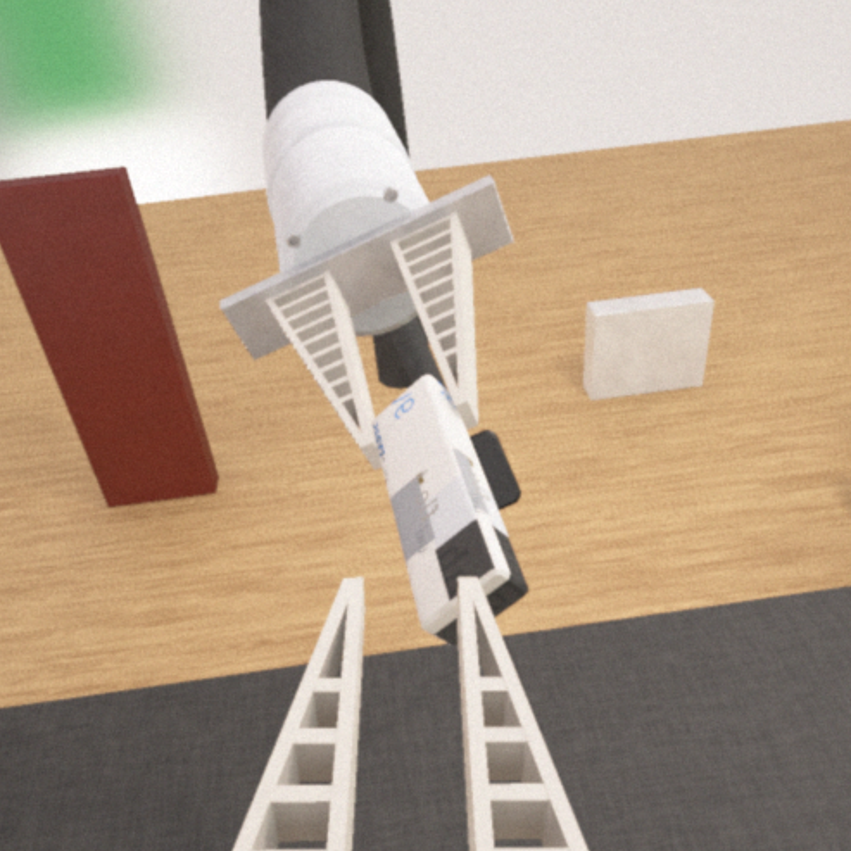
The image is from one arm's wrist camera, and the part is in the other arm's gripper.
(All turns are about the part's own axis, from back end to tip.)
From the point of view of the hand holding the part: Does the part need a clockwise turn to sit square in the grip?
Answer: no

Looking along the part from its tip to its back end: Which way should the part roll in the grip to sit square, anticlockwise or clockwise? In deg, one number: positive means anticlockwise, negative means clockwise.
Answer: -21

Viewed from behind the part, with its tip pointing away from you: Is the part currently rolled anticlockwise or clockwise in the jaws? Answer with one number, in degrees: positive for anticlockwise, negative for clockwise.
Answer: -21

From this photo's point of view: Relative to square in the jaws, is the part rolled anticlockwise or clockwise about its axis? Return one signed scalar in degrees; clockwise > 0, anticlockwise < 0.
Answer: -21
